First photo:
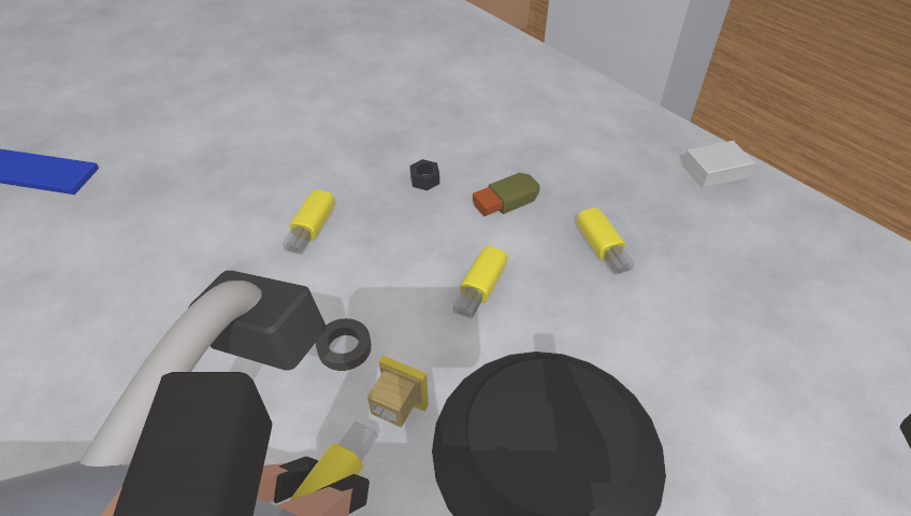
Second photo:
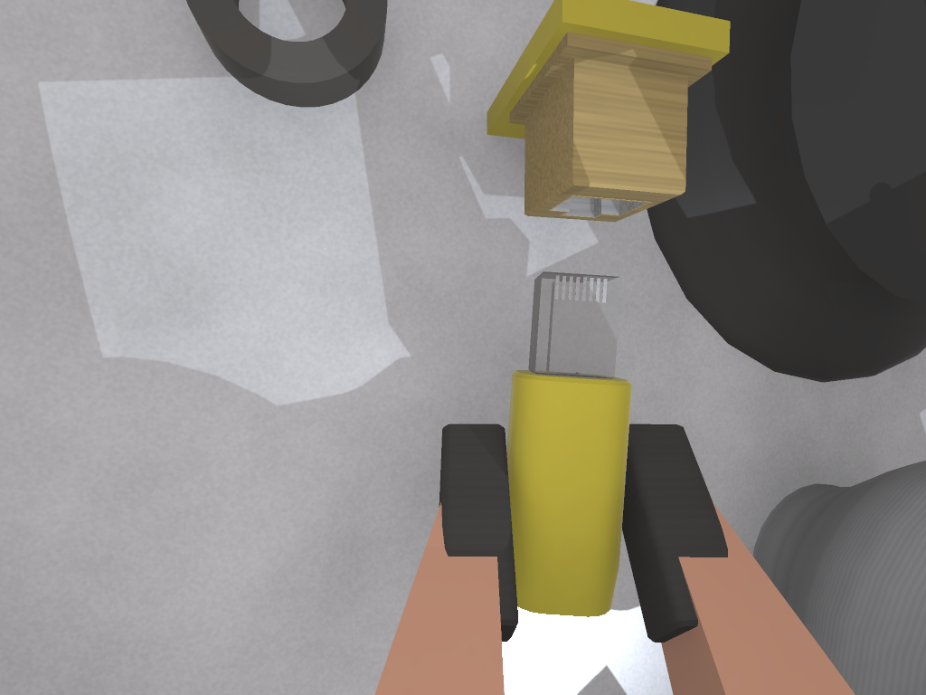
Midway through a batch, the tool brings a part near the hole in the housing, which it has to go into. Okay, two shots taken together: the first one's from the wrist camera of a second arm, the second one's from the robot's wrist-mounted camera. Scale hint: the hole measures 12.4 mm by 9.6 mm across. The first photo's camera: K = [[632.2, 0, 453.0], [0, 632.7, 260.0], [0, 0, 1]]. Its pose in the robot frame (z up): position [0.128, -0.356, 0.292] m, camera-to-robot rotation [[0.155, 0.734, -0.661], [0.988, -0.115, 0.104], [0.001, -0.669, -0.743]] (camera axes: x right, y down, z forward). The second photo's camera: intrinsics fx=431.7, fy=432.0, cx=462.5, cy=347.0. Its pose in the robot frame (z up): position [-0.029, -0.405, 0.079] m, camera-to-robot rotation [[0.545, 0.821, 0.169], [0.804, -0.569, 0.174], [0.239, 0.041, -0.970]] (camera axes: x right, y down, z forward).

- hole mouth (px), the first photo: (384, 412)
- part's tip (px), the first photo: (366, 428)
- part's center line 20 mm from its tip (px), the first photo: (341, 464)
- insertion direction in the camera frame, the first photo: [0.43, -0.67, 0.61]
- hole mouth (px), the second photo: (597, 206)
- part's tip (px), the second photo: (576, 277)
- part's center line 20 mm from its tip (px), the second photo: (567, 407)
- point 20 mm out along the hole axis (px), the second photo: (595, 336)
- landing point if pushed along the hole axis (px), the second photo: (576, 205)
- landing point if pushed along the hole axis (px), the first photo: (378, 410)
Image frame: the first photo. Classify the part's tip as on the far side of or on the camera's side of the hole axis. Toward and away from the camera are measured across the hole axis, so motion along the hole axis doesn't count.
far side
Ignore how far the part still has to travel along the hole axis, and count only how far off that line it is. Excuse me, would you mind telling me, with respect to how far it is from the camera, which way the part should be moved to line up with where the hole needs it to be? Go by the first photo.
Nearer the camera
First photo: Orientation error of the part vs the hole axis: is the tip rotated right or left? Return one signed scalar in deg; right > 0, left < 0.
4
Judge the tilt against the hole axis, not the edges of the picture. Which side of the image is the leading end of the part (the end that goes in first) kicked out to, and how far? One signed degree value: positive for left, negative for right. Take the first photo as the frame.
-4°
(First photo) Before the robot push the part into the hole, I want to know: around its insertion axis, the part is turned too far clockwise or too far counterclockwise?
Too far counterclockwise
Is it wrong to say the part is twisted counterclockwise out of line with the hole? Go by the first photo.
No
